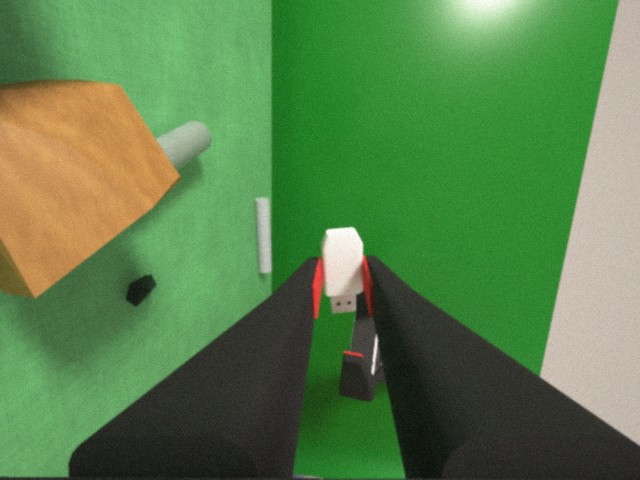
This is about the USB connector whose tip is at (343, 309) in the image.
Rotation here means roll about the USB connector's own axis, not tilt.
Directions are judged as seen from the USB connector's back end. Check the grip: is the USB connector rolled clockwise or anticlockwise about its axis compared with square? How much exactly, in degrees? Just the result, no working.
anticlockwise, 7 degrees

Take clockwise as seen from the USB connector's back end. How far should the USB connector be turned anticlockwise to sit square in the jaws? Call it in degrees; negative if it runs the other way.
-7
